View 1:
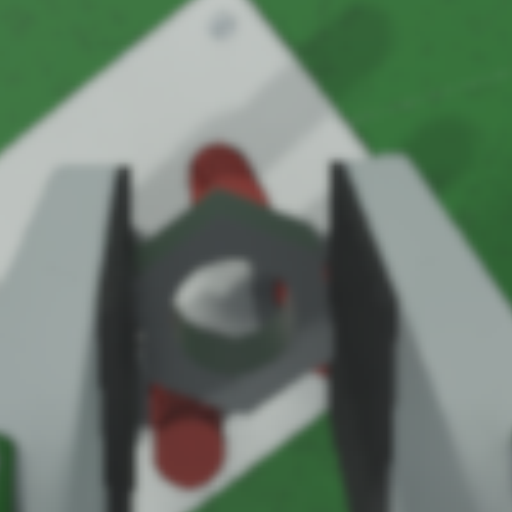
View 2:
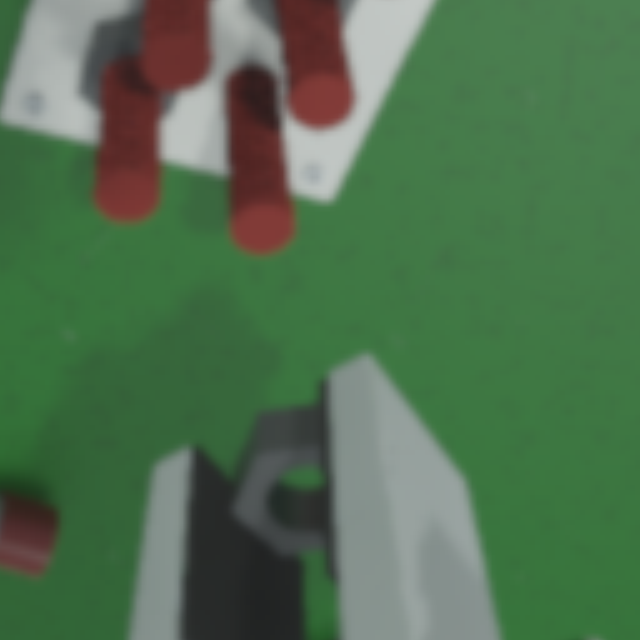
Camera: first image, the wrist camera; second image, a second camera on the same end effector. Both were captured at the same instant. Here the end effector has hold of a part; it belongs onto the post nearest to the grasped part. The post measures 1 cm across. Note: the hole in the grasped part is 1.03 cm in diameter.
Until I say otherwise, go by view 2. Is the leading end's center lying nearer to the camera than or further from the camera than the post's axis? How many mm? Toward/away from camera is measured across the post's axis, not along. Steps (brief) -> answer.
Leading end at [307, 455], post at [263, 230]
Gap along the axis ≈ 45.0 mm
Pushed straight on, it lands at [283, 226]
Its miss has a component of 1.3 px nearer to the camera
Scale that way ≈ 5.37 px/mm
Offset = 1.3 / 5.37 = 0.2 mm
So: Nearer, 0.2 mm
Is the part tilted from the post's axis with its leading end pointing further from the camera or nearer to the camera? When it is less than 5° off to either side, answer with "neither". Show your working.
Leading end at [307, 455]
10 mm back along its center line: [309, 509]
If it were straight, that would be at [315, 518]
The difference has a component of 8.3 px nearer to the camera
At about 5.45 px/mm, that's 8.3 / 5.45 = 1.5 mm
Its rear end leans asin(1.5 / 10) = 9° that way, so its leading end points further from the camera
So: Further
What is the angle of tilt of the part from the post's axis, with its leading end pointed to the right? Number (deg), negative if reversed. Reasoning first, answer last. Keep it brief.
Leading end at [307, 455]
10 mm back along its center line: [309, 509]
If it were straight, that would be at [315, 518]
The difference has a component of 5.0 px to the left
At about 8.54 px/mm, that's 5.0 / 8.54 = 0.6 mm
Its rear end leans asin(0.6 / 10) = 3° that way, so its leading end points to the right
So: 3
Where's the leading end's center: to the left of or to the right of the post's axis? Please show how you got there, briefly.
Leading end at [307, 455], post at [263, 230]
Gap along the axis ≈ 45.0 mm
Pushed straight on, it lands at [283, 226]
Its miss has a component of 20.1 px to the right
Scale that way ≈ 6.88 px/mm
Offset = 20.1 / 6.88 = 2.9 mm
So: Right
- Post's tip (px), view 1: [233, 215]
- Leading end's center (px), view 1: [230, 282]
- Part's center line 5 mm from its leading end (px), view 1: [232, 303]
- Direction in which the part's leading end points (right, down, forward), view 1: [0.02, -0.31, 0.95]
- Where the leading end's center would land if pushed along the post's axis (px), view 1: [210, 206]
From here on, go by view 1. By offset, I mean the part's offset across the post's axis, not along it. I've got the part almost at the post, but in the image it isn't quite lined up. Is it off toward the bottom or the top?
top
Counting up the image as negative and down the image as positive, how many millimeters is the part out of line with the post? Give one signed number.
-1.1 mm
